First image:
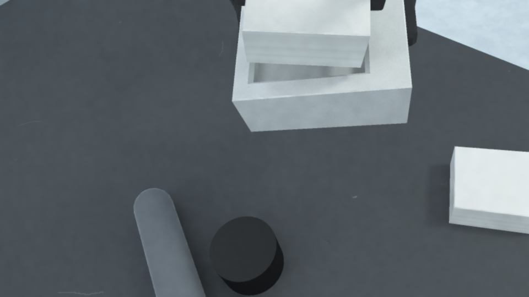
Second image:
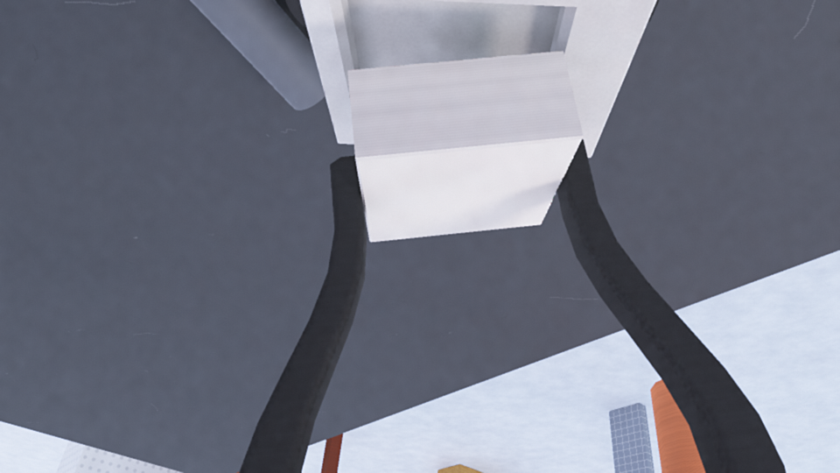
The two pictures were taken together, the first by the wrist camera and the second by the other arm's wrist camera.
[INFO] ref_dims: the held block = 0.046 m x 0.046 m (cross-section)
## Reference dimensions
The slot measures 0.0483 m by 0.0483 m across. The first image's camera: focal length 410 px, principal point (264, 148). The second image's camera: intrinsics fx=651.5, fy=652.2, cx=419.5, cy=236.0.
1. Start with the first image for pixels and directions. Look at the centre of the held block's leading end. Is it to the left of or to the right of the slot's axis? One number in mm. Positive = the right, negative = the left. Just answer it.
0.4

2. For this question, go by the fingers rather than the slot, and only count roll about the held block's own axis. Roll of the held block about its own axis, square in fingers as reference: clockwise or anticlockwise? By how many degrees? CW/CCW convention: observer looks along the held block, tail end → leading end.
0°

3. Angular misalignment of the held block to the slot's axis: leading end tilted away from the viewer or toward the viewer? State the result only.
Away

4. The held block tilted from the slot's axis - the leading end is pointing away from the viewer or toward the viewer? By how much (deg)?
Away, 5°

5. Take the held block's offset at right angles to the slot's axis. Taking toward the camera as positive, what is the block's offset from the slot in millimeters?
2.4 mm

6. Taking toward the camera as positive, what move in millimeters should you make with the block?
-2.4 mm

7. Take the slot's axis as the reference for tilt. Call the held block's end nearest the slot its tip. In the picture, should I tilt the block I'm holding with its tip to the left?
No

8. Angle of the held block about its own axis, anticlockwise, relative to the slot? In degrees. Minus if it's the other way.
-2

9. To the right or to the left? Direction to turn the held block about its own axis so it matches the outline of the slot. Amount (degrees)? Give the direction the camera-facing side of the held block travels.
Right, 2°
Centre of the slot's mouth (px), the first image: (307, 29)
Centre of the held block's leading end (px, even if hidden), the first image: (306, 19)
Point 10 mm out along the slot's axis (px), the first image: (304, 14)
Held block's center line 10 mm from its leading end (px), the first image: (307, 3)
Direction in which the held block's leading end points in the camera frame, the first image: [0.05, 0.36, 0.93]
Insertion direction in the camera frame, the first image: [0.24, 0.39, 0.89]
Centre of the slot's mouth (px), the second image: (449, 78)
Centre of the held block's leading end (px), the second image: (450, 117)
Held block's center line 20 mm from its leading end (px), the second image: (461, 190)
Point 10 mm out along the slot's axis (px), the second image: (446, 112)
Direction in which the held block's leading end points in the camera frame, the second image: [-0.11, -0.93, 0.36]
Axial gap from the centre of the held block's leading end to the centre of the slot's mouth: 9.6 mm
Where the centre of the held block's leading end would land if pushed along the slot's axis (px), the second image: (452, 84)
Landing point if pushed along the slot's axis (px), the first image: (309, 33)
